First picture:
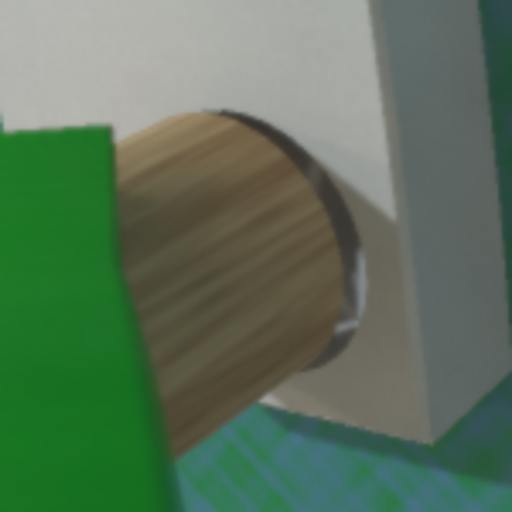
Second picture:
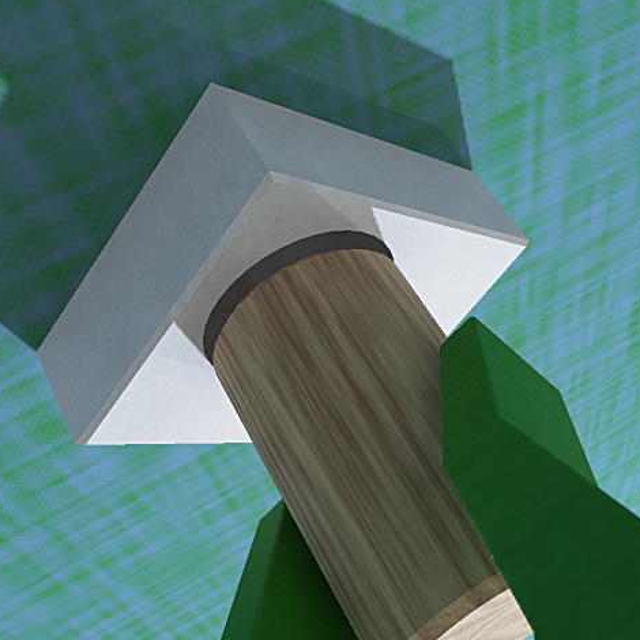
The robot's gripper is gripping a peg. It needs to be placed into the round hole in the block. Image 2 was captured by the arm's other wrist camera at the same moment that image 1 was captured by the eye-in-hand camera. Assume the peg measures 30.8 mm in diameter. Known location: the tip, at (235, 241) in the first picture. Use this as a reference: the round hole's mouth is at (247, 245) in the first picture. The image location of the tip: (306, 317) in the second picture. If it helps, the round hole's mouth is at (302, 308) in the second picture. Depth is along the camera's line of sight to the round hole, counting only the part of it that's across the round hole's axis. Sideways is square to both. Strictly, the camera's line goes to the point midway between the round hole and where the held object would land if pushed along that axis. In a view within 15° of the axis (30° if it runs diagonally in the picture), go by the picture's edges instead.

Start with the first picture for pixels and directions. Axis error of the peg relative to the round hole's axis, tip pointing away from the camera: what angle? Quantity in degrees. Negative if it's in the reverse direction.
0
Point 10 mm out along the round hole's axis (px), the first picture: (188, 281)
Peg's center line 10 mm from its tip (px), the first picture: (176, 278)
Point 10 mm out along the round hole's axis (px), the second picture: (333, 358)
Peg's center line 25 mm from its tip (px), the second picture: (388, 449)
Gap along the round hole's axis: 1 mm
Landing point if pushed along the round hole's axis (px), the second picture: (303, 313)
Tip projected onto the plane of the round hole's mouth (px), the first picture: (241, 238)
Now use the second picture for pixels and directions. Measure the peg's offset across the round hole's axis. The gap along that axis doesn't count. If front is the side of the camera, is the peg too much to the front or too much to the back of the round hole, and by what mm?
Too much to the back, 1 mm.
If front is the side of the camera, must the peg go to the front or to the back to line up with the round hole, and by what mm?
To the front, 1 mm.
